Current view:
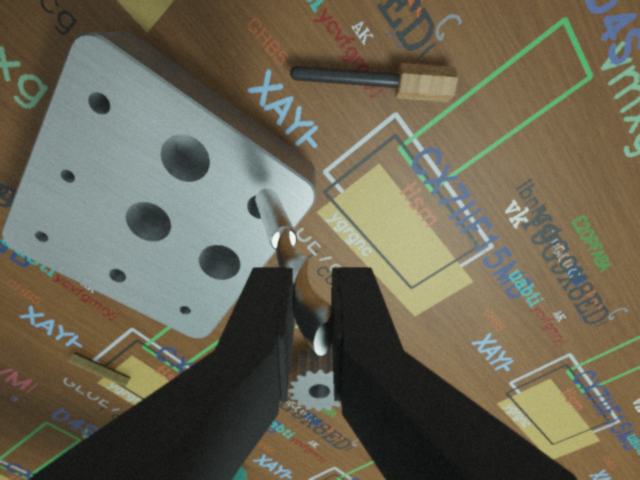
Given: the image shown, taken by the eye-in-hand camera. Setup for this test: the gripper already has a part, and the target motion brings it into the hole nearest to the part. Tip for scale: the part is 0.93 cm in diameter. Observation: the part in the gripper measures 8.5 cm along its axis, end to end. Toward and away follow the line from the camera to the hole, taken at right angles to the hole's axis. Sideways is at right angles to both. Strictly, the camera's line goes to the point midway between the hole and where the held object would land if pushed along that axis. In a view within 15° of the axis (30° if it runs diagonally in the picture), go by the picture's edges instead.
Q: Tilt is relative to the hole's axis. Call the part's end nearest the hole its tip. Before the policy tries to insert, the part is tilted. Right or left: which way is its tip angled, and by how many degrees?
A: Left, 14 degrees
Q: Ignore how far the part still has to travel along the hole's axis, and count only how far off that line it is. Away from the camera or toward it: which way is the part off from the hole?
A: toward
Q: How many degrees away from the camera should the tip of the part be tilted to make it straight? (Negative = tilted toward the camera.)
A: -7°
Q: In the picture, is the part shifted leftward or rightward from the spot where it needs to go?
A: It's shifted rightward.
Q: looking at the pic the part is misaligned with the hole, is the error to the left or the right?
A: to the right
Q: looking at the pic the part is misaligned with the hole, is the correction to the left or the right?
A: to the left
